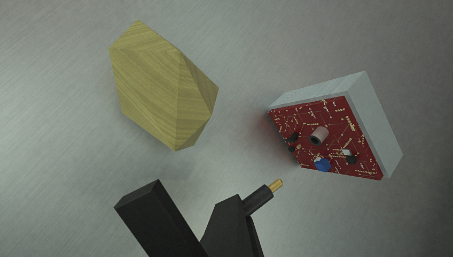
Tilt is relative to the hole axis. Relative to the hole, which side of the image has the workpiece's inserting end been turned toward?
Right
